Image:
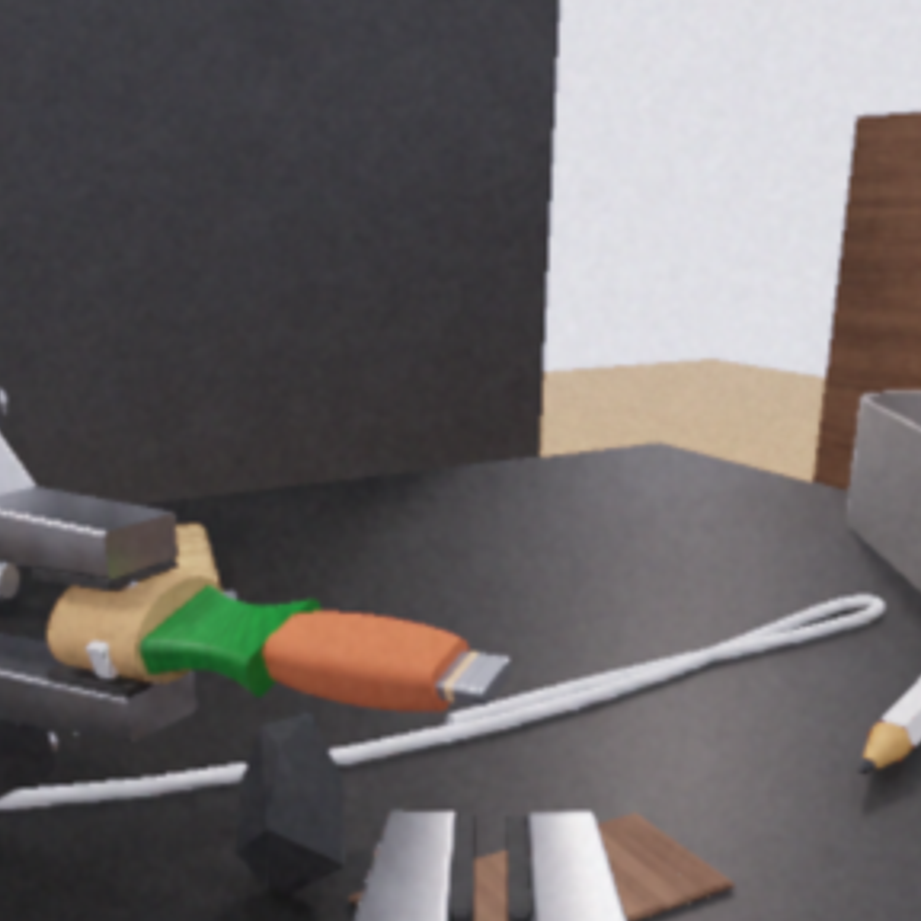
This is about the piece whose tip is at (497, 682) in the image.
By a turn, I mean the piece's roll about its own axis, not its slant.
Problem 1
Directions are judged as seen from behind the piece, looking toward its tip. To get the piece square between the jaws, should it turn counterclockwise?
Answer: yes

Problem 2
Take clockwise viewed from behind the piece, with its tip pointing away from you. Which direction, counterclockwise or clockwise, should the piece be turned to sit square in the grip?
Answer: counterclockwise
